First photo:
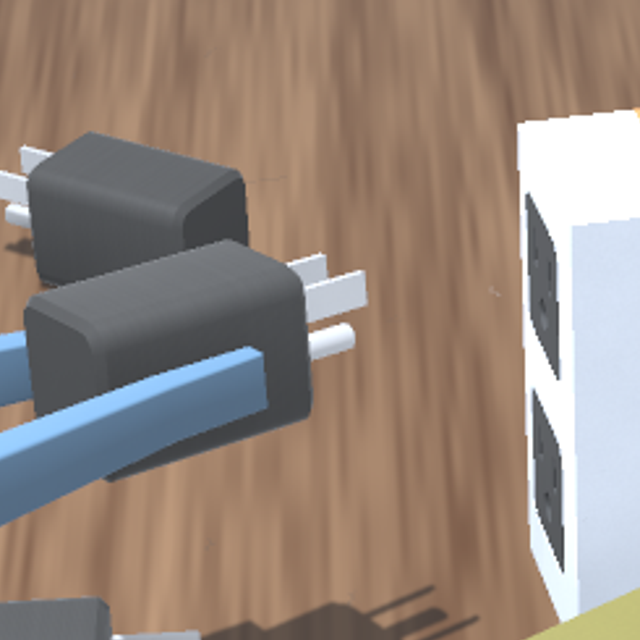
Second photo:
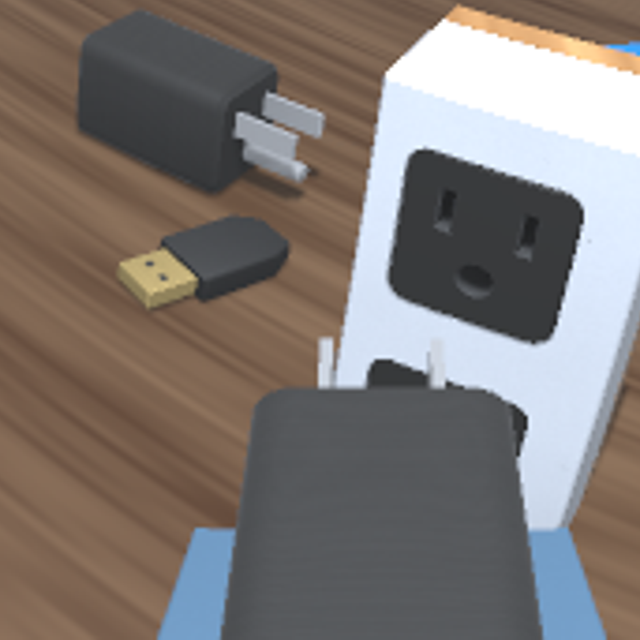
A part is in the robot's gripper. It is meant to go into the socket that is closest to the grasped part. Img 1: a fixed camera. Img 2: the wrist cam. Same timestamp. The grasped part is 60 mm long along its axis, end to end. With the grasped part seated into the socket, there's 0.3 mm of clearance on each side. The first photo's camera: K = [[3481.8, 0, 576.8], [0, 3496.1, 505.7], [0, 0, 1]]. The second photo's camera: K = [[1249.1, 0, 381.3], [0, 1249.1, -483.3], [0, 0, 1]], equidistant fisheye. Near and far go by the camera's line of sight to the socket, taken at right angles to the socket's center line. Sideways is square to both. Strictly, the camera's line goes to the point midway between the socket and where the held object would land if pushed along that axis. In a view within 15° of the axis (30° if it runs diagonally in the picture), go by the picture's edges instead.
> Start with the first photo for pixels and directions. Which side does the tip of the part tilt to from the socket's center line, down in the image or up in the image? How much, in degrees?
8 degrees up

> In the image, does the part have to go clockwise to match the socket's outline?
Yes.

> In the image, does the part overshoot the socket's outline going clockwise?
No.

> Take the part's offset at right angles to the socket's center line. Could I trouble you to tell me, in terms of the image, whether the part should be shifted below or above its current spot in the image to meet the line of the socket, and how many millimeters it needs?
Below, 1 mm

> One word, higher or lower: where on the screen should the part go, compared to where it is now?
lower

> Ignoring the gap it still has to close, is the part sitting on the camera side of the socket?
Yes

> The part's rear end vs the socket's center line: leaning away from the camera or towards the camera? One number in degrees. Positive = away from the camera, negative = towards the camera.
-23
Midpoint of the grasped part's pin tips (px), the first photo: (347, 304)
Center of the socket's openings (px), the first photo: (542, 286)
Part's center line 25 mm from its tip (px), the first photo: (231, 340)
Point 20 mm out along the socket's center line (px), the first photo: (436, 300)
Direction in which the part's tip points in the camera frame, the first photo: [0.79, -0.28, 0.54]
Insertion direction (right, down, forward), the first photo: [0.97, -0.13, 0.18]
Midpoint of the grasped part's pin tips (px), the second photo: (381, 387)
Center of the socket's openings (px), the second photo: (480, 251)
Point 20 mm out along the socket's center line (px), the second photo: (426, 324)
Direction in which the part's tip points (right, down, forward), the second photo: [0.00, 0.00, 1.00]
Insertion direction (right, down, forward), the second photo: [0.42, 0.00, 0.91]
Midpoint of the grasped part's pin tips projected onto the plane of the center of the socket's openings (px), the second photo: (489, 243)
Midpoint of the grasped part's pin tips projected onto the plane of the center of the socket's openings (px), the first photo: (543, 280)
